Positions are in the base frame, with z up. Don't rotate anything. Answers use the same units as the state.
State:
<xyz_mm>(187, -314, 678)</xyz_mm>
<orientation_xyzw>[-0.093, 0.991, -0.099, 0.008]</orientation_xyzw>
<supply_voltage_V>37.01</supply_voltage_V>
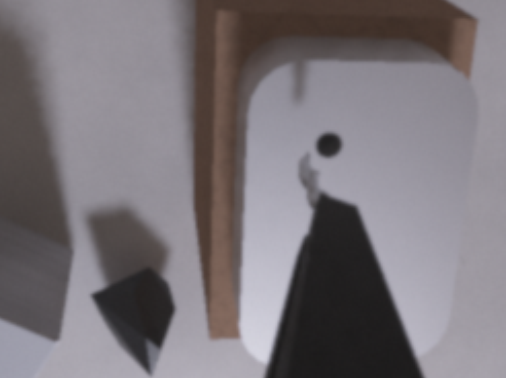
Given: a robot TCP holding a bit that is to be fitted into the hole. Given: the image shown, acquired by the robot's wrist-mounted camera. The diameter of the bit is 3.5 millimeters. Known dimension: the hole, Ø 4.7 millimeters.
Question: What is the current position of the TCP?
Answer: (187, -314, 678)
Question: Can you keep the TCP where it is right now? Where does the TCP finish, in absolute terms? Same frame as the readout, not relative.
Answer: (187, -314, 678)
